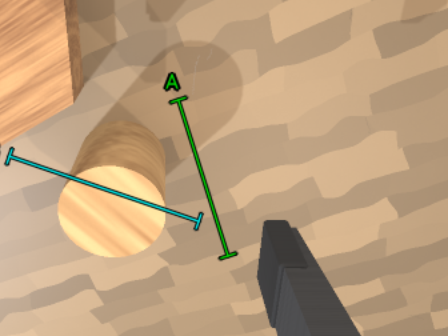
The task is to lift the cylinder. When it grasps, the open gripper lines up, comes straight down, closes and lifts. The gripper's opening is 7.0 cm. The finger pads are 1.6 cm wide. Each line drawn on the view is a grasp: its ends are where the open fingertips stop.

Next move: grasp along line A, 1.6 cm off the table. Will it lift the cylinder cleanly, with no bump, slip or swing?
No.
